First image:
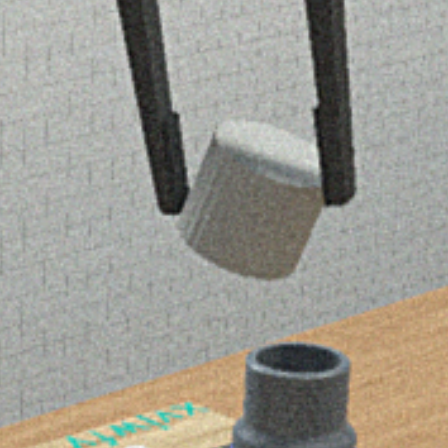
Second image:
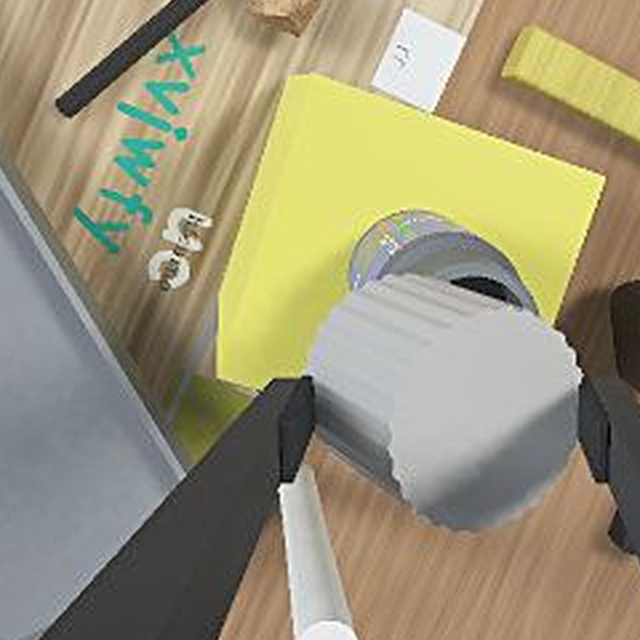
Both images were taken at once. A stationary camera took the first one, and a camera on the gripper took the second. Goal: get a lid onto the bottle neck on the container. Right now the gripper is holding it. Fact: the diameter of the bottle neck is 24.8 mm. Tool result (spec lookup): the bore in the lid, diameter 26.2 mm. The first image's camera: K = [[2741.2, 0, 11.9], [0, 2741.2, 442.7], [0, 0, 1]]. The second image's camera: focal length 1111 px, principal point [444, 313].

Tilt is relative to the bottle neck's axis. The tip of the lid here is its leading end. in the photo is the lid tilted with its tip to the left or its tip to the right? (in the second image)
left
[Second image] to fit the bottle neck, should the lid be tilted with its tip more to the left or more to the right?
right
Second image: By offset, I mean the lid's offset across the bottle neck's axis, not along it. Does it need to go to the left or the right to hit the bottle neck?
right
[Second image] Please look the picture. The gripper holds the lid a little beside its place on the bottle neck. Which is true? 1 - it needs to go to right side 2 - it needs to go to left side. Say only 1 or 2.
1
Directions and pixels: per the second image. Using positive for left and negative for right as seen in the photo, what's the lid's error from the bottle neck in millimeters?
+16.9 mm
